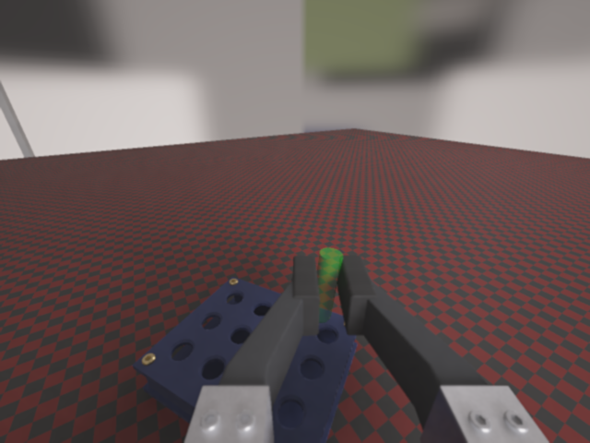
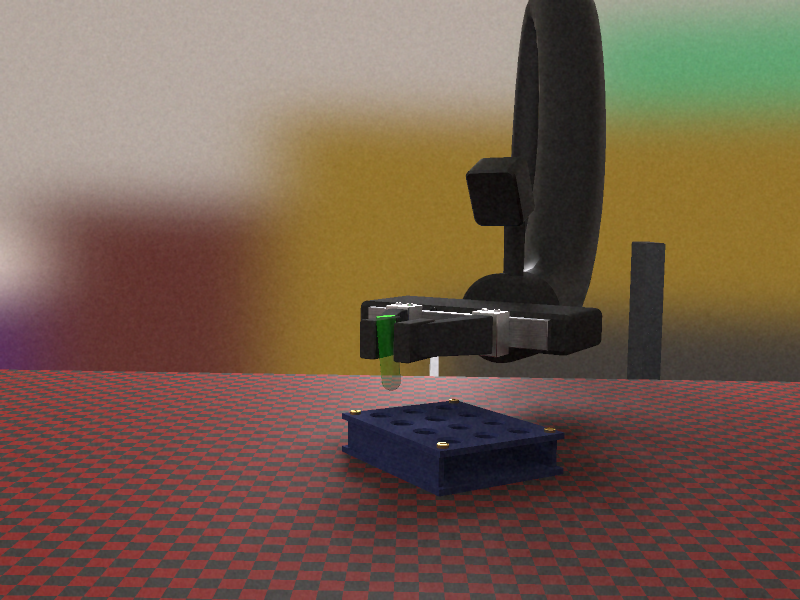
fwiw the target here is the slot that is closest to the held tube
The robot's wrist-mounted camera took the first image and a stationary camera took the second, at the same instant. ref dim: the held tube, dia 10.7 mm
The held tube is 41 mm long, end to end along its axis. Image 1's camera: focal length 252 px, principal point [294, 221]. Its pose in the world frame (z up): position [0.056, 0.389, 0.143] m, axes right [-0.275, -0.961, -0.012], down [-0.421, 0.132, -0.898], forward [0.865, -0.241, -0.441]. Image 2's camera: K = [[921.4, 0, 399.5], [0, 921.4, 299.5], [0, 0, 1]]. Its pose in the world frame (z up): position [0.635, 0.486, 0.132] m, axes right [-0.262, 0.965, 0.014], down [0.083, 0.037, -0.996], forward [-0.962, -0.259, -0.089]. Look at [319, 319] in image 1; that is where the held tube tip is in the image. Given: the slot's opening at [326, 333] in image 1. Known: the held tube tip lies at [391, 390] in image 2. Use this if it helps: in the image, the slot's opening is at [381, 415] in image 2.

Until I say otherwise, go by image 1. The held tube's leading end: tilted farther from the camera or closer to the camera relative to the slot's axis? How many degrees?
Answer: closer, 2°
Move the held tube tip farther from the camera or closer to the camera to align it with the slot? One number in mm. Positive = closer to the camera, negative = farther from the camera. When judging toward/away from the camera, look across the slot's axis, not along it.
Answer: -3
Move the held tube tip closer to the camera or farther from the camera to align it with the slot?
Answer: farther
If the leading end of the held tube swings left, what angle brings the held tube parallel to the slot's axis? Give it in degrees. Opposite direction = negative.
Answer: -6
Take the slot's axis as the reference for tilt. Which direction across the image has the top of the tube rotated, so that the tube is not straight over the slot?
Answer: Right
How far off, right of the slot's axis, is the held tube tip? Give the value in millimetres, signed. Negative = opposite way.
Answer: -4
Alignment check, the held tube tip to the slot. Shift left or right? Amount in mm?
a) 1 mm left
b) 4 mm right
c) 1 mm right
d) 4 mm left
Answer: b
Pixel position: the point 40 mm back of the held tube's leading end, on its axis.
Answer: [330, 256]
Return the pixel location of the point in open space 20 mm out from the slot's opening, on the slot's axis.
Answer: [328, 307]
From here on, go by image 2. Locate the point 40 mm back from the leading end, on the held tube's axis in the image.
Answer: [385, 318]
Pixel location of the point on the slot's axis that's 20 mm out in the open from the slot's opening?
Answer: [382, 379]
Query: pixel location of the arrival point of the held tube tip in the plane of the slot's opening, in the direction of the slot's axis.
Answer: [391, 415]
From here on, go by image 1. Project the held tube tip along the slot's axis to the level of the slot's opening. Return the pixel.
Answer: [318, 337]
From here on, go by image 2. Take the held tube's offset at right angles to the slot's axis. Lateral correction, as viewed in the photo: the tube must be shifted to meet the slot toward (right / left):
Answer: Left
